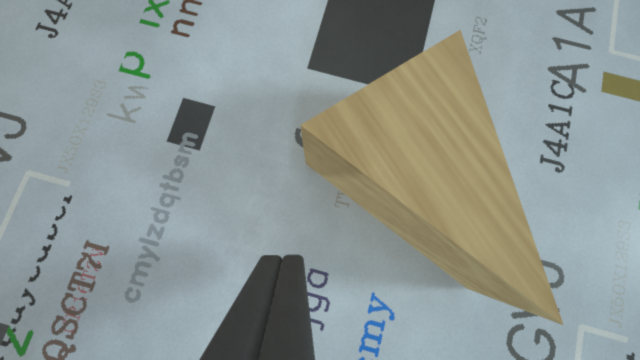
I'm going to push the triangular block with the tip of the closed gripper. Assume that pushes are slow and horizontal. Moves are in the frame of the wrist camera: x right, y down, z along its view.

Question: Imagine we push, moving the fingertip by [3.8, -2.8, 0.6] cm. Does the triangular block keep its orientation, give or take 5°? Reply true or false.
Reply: true

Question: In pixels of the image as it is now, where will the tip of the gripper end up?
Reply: [399, 180]

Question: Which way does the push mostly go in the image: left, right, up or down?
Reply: right

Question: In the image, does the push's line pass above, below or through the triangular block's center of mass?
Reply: Through it
